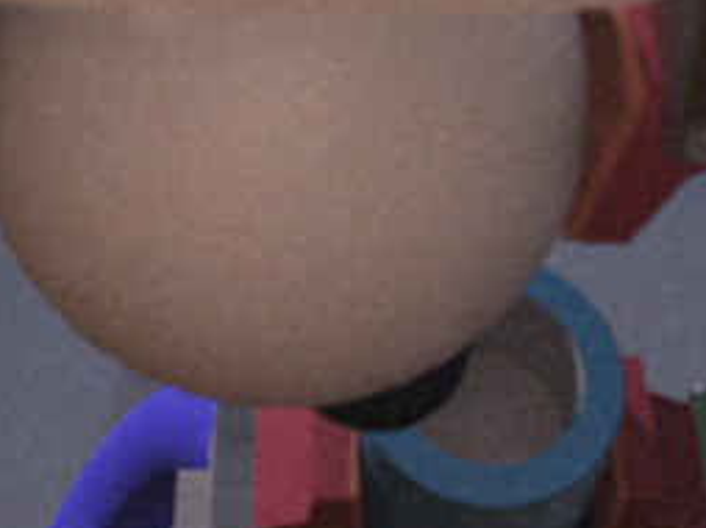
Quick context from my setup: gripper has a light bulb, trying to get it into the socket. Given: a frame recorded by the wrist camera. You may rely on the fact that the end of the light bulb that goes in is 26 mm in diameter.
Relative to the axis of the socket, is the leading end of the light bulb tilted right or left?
Right
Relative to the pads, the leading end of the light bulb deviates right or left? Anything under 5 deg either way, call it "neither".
Right
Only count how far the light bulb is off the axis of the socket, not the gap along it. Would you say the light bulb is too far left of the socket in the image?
Yes
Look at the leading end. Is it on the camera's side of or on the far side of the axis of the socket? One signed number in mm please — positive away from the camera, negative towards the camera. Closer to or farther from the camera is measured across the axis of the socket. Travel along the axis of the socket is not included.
-2.2
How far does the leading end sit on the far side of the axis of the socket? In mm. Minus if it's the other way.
-2.2
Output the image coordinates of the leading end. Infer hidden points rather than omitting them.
(378, 344)
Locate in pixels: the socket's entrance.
(487, 371)
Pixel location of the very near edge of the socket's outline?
(485, 464)
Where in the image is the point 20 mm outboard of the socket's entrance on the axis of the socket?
(496, 313)
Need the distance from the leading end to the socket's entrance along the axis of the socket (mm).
11.9 mm
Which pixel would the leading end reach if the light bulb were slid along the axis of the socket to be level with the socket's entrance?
(380, 376)
